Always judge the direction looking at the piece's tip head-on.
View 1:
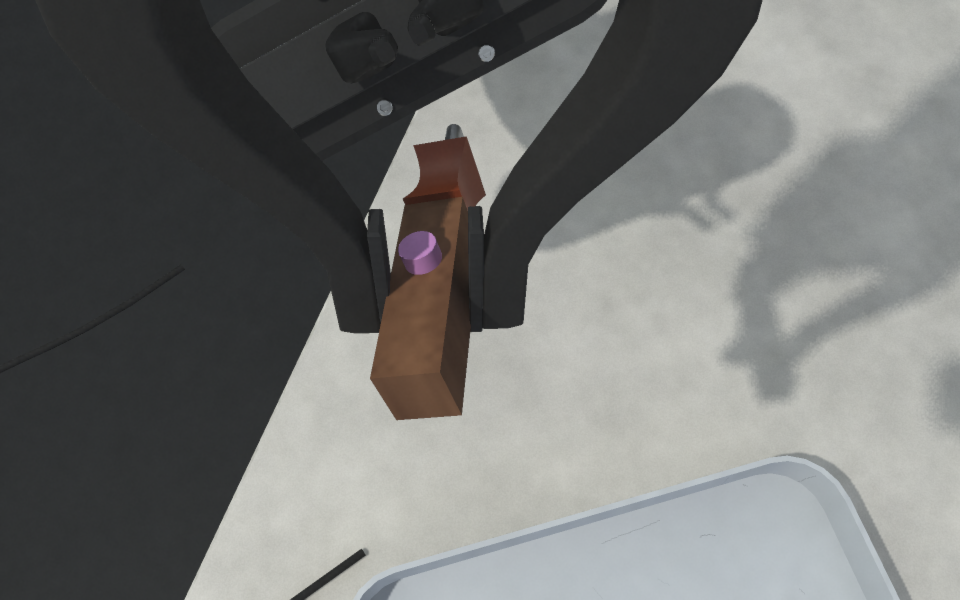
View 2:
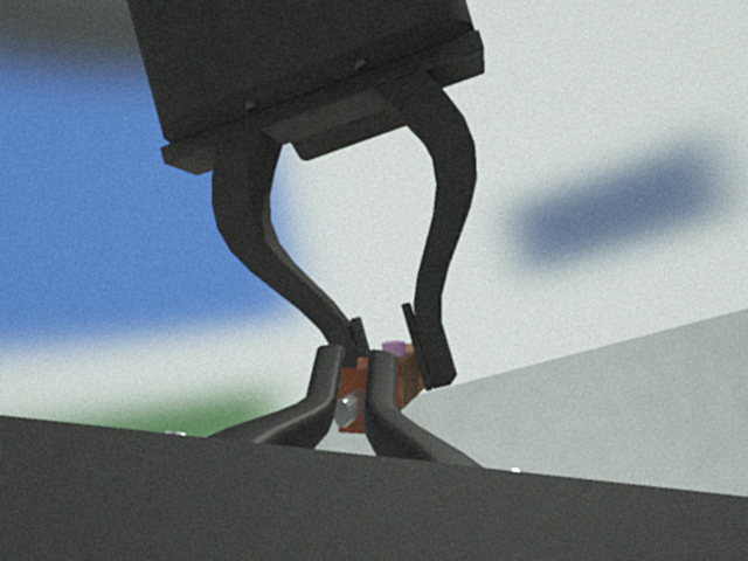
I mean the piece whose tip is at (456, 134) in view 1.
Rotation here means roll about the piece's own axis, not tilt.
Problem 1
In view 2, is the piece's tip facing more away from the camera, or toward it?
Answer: Toward

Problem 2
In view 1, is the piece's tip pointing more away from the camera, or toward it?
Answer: Away

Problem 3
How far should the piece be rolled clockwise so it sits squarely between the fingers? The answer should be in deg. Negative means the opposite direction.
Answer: -15

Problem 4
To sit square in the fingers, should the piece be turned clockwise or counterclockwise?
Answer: Counterclockwise
